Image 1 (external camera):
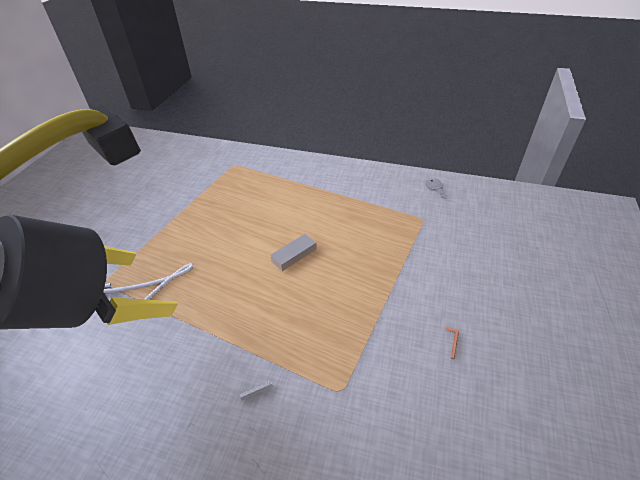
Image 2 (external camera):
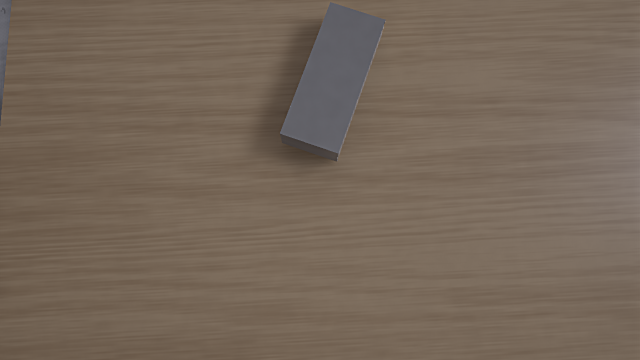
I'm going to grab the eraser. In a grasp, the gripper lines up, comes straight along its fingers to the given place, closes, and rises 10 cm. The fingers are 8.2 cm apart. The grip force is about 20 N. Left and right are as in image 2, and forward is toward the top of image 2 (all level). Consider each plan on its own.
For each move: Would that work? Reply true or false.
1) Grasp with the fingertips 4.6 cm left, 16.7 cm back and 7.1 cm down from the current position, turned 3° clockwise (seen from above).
false
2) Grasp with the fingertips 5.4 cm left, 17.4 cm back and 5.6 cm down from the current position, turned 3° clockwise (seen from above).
false
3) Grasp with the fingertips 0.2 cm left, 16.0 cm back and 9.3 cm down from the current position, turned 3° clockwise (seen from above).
false
